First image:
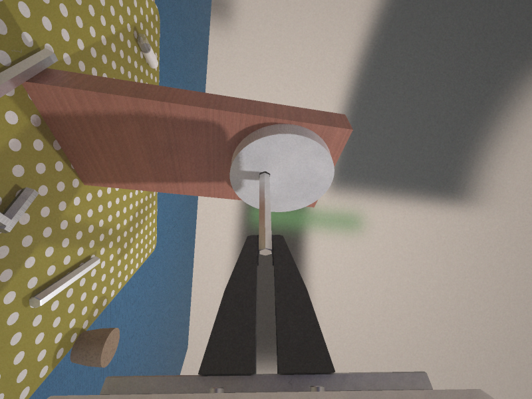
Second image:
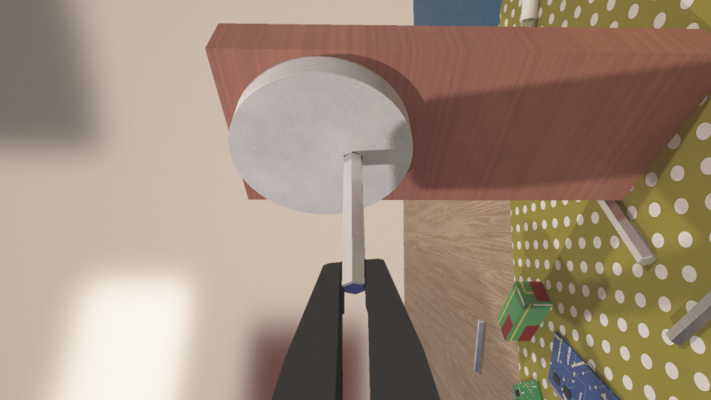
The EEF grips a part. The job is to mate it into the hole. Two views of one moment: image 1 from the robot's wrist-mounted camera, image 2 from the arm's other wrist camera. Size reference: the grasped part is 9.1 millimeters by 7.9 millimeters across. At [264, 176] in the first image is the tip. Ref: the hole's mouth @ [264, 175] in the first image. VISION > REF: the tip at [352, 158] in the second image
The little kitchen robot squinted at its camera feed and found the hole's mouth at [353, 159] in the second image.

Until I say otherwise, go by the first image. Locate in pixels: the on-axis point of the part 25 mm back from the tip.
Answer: [264, 199]
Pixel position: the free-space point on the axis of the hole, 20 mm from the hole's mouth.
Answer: [264, 193]
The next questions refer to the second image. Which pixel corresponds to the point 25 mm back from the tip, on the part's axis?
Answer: [353, 198]
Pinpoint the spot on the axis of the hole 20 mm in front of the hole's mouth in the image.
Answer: [353, 190]
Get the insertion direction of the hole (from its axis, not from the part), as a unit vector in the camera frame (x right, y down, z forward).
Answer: [-0.01, -0.74, 0.67]
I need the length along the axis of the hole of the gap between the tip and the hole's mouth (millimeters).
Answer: 0.1
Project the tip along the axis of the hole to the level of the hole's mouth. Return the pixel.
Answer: [352, 158]
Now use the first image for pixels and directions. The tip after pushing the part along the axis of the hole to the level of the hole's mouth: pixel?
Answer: [264, 176]
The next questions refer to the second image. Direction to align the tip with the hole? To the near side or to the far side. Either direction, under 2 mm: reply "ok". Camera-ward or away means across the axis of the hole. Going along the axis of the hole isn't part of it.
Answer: ok
